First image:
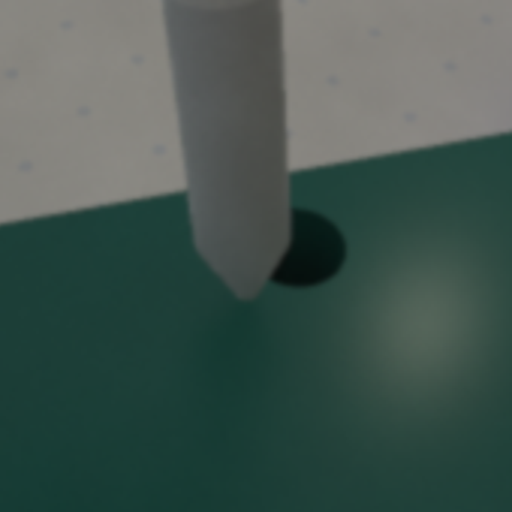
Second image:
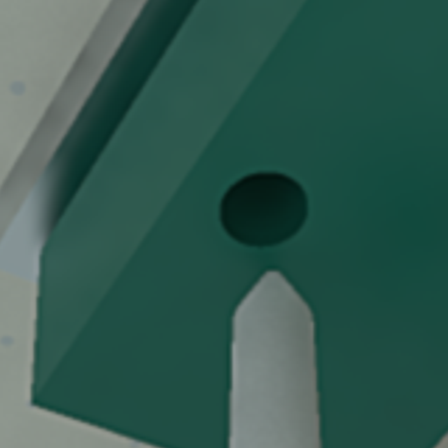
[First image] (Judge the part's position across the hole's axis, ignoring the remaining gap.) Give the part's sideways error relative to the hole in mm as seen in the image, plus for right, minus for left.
-5.4 mm
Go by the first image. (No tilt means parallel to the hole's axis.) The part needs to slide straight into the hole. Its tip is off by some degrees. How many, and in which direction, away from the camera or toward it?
3 degrees, toward the camera.
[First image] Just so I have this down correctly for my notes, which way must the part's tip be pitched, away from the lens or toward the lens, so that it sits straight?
Away
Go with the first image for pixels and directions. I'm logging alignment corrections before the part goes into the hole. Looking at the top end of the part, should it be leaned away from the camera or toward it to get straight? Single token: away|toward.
toward
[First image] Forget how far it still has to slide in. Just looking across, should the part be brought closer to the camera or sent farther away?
farther away
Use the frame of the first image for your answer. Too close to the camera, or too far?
Too close.
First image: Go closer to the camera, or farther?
Farther.
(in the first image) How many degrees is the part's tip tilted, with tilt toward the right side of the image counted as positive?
6°
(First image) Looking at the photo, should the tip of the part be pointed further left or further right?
It should be pointed further left.
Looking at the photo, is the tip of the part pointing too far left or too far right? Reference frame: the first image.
It's pointing too far right.
